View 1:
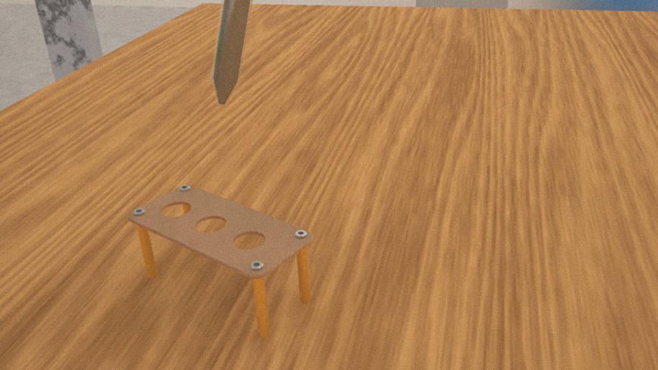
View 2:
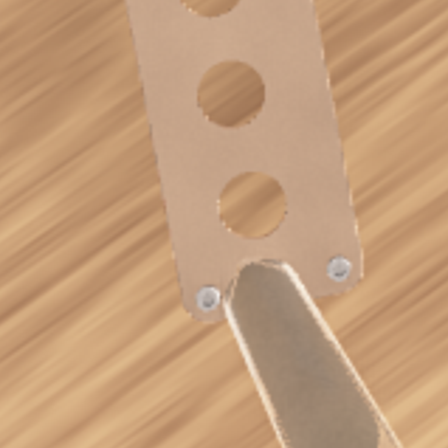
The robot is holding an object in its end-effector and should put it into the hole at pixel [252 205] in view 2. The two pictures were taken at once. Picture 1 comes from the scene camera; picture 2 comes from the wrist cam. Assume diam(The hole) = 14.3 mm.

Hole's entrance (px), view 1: [248, 240]
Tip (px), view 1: [221, 105]
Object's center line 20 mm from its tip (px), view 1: [229, 55]
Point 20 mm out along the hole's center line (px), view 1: [244, 200]
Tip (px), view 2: [246, 266]
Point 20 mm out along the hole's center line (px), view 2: [250, 237]
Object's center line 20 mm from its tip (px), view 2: [281, 333]
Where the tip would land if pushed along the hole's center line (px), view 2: [253, 163]
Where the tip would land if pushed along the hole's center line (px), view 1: [237, 232]
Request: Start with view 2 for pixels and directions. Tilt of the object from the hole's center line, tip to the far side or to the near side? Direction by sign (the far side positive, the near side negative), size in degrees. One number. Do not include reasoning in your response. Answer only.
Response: -5
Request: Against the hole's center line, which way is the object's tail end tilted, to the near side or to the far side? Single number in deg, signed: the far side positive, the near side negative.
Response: 5
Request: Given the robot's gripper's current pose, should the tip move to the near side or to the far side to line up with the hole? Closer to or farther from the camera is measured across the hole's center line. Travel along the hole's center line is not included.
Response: Far side
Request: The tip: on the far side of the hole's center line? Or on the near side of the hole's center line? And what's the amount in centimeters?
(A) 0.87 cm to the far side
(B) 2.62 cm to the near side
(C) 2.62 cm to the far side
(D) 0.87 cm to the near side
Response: D
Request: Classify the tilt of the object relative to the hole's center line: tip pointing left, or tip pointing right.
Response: Left
